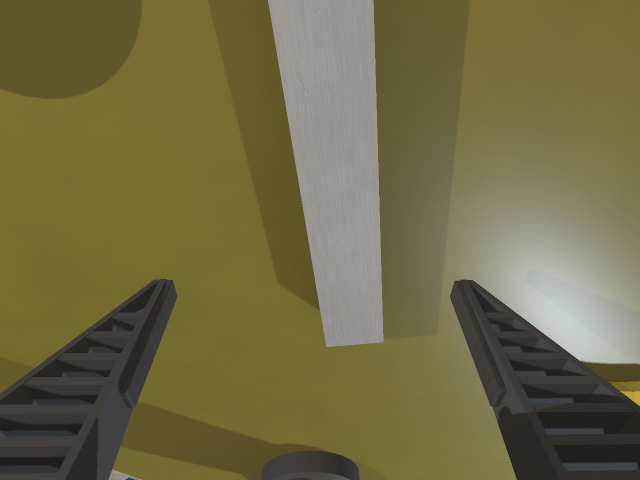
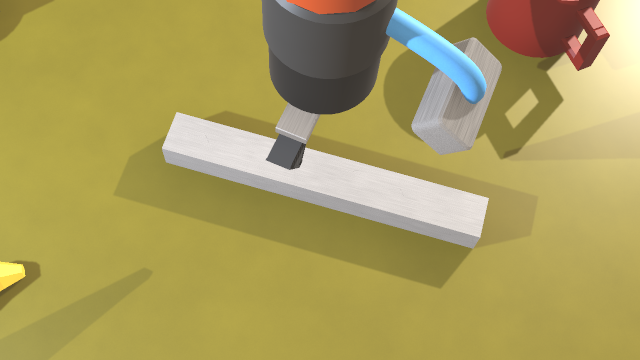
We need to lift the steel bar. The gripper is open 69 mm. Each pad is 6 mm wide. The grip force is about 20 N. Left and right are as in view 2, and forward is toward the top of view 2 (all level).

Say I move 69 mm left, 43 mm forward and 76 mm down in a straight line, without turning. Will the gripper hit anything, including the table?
Yes.
